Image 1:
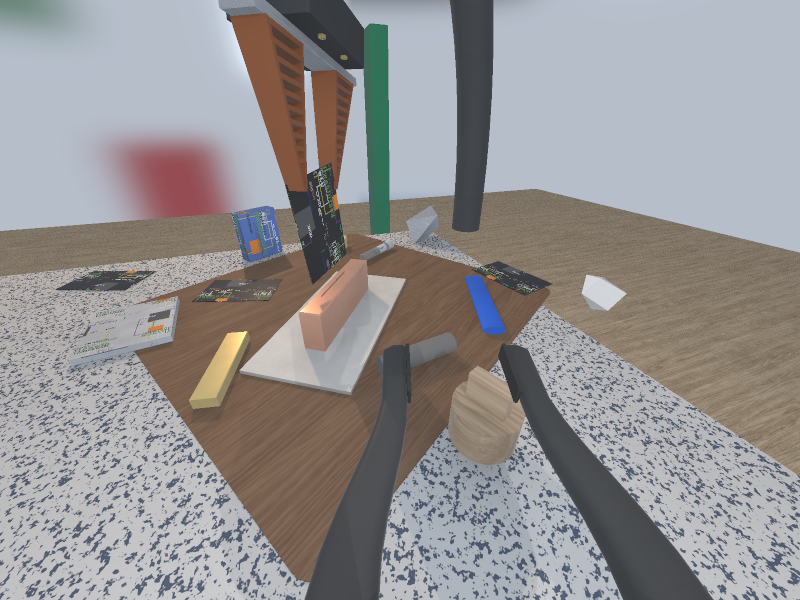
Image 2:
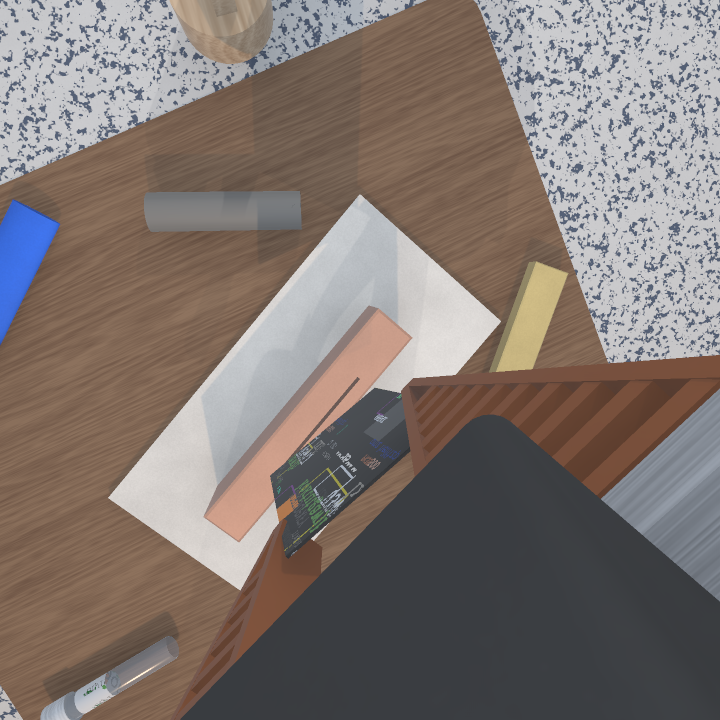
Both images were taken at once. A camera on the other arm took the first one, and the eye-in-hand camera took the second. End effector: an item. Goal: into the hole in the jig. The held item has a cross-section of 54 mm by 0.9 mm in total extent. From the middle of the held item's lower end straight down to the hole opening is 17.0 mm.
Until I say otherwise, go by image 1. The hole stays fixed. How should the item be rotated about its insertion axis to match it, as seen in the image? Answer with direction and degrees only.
counterclockwise 12 degrees

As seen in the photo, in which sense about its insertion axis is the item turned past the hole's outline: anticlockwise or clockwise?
clockwise

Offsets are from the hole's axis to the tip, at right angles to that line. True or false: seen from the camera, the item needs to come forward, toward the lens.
False

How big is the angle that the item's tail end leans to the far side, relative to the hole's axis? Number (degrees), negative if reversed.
-9

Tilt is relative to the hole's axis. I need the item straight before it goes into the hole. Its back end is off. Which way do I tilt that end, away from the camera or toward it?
Away from the camera.

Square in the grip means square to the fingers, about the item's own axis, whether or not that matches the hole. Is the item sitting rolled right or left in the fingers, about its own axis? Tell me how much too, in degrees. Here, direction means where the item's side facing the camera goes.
Left, 12°

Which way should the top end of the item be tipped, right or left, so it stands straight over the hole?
It should be tipped right.

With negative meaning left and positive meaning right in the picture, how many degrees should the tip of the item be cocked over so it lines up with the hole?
-4°

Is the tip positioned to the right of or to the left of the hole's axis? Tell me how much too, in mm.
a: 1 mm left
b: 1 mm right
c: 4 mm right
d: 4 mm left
a

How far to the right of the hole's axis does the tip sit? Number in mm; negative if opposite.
-1
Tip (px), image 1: (330, 268)
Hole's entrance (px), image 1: (333, 283)
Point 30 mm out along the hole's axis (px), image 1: (330, 253)
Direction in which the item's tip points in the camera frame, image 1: [0.04, 0.77, 0.64]
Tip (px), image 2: (324, 431)
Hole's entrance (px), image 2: (318, 426)
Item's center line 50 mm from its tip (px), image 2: (347, 453)
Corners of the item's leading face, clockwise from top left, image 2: (272, 473), (372, 389), (373, 391), (274, 474)
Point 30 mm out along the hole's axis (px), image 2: (319, 447)
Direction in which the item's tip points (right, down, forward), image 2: [-0.21, 0.00, 0.98]
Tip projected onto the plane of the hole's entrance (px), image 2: (322, 420)
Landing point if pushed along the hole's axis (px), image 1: (332, 284)
